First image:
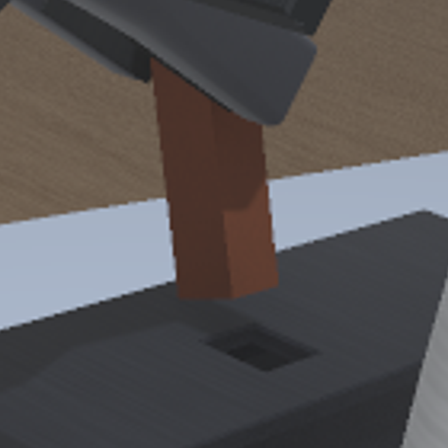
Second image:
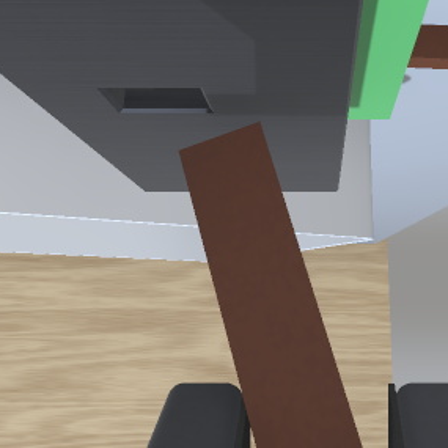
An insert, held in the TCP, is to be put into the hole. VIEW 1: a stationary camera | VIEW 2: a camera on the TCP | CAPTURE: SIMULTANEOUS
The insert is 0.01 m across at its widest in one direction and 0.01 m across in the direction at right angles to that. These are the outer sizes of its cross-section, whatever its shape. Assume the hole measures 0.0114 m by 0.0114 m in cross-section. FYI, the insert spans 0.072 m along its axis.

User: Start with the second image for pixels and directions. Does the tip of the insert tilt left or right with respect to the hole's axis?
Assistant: Left

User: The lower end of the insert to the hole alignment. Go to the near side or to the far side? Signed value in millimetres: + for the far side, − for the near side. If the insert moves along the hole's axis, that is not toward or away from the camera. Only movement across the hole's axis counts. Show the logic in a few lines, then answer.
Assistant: The second image: tip at (223, 144), hole at (158, 101)
The first image: tip at (228, 292), hole at (259, 346)
Let g be the gap along the axis, d the offset away from the second image's camera, and s the offset to the right in the second image
s ≈ 8.4 mm
In the second image it looks 4.7 mm out along the axis: 0.97 g + 0.24 d - 0.01 s = 4.7
In the first image it looks -5.5 mm across the axis (right is positive): 0.71 d - 0.7 s = -5.5
Solving: g = 4.8 mm, d = 0.5 mm
Answer: -0.5

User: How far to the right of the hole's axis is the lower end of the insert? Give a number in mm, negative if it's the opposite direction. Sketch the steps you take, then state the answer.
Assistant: Tip at (223, 144), hole at (158, 101)
Gap along the axis ≈ 4.8 mm
Pushed straight in, it lands at (226, 105)
Its miss has a component of 67.7 px right
Scale that way ≈ 8.04 px/mm
Offset = 67.7 / 8.04 = 8.4 mm
Answer: 8.4
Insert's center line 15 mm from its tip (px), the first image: (216, 186)
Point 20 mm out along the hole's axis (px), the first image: (282, 210)
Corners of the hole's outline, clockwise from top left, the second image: (101, 88), (198, 88), (209, 112), (122, 112)
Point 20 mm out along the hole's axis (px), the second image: (140, 280)
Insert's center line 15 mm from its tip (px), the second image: (260, 270)
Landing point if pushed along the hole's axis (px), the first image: (223, 323)

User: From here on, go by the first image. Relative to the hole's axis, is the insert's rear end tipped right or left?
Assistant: Left
